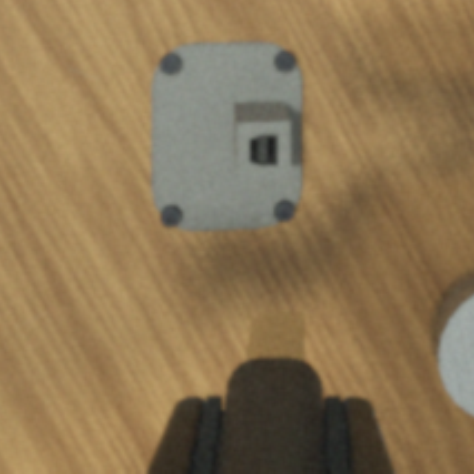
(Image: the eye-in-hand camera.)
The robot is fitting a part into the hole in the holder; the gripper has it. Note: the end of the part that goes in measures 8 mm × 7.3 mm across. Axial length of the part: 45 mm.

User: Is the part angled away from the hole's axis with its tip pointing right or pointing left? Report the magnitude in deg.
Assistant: right, 6°
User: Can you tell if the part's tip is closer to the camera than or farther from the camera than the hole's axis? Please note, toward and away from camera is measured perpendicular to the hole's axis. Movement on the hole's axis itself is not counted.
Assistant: closer
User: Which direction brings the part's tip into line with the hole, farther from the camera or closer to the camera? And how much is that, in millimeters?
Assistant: farther, 3.2 mm
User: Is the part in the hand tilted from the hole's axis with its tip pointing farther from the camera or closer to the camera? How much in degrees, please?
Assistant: farther, 1°
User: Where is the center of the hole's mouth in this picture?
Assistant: (263, 150)
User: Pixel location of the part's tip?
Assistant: (277, 339)
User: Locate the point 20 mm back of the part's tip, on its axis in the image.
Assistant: (272, 449)
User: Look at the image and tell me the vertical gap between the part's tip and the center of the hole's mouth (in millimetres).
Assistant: 85.8 mm
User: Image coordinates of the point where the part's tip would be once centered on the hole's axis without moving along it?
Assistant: (309, 354)
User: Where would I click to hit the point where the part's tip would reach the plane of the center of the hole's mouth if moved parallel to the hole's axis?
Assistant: (246, 141)
